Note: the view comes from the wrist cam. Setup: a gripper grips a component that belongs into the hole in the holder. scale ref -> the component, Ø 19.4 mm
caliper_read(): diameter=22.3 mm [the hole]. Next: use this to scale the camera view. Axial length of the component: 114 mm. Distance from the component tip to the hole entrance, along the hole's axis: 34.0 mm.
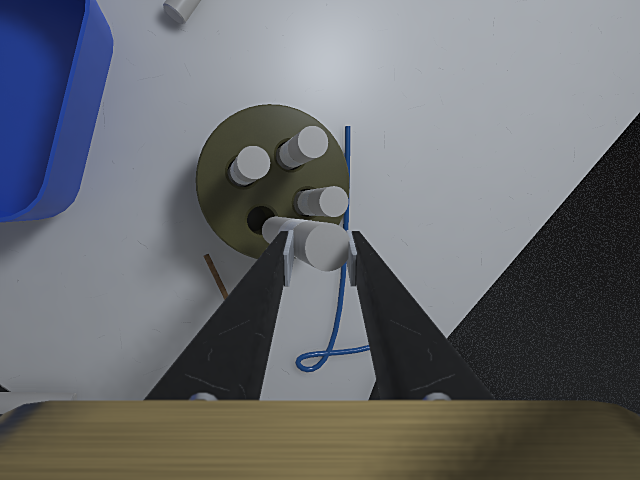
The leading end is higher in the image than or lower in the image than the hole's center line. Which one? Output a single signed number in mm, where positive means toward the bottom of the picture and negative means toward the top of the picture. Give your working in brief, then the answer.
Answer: Leading end at (275, 230), hole at (262, 220)
Gap along the axis ≈ 34.0 mm
Pushed straight in, it lands at (267, 228)
Its miss has a component of 7.6 px toward the bottom of the picture
Scale that way ≈ 1.3 px/mm
Offset = 7.6 / 1.3 = 5.8 mm
Answer: 5.8

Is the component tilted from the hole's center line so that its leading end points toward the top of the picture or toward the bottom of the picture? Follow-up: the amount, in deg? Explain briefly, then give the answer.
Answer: Leading end at (275, 230)
50 mm back along its center line: (292, 235)
If it were straight, that would be at (292, 235)
The difference has a component of 0.0 px toward the bottom of the picture
At about 1.78 px/mm, that's 0.0 / 1.78 = 0.0 mm
Its back end leans asin(0.0 / 50) = 0° that way
Answer: 0 degrees
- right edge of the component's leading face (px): (288, 230)
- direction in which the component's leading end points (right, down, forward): [-0.29, -0.08, 0.95]
